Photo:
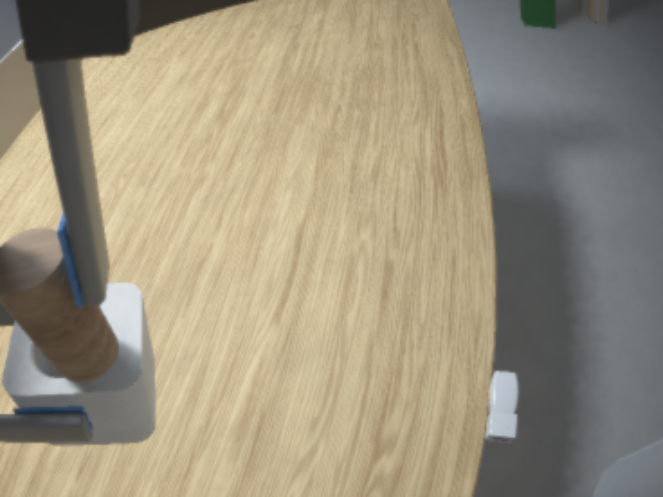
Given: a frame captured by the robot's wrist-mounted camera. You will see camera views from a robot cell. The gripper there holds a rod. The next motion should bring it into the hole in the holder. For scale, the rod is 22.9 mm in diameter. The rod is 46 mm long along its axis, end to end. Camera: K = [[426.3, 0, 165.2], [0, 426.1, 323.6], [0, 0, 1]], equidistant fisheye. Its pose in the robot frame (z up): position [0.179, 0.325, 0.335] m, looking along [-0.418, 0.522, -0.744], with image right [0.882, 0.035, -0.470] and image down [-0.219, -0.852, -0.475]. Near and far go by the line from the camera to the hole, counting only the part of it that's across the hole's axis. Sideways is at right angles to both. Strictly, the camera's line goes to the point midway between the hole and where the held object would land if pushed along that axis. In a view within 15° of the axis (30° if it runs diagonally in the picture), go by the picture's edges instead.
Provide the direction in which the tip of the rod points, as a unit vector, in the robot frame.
[-0.28, -0.05, -0.96]

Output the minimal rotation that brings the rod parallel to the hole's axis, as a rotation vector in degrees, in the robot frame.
[-4, 6, 1]

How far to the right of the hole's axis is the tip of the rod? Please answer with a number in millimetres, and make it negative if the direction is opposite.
5.9

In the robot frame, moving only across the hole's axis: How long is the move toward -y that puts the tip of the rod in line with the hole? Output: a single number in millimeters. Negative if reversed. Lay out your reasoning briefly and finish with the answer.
Move to the right ≈ -5.9 mm, along [0.78, 0.48, -0.39]
Move away from the viewer ≈ 9.1 mm, along [-0.49, 0.87, 0.08]
y: -5.9 × 0.48 + 9.1 × 0.87 = 5.1 mm
Answer: -5.1

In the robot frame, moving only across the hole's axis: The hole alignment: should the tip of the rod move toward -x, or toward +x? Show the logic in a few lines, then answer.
Move to the right ≈ -5.9 mm, along [0.78, 0.48, -0.39]
Move away from the viewer ≈ 9.1 mm, along [-0.49, 0.87, 0.08]
x: -5.9 × 0.78 + 9.1 × -0.49 = -9.1 mm
Answer: -x

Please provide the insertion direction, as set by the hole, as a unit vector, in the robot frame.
[-0.38, -0.13, -0.92]

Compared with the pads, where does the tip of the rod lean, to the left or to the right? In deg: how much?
11 degrees right

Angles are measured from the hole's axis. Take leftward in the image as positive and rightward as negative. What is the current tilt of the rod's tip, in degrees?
-8°

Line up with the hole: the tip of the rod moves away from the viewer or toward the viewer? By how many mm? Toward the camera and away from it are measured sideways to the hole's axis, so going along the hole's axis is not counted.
9.1 mm away

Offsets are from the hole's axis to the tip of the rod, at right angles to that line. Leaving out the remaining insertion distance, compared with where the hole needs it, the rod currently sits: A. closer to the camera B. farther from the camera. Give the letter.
A
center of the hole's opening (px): [65, 347]
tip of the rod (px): [86, 352]
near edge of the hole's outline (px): [76, 373]
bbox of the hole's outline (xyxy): [32, 320, 99, 376]
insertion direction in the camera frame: [0.09, 0.63, 0.77]
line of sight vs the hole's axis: 40 degrees
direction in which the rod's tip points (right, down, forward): [0.20, 0.56, 0.80]
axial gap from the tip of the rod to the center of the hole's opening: 4.0 mm
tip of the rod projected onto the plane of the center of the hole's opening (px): [89, 358]
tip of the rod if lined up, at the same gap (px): [62, 340]
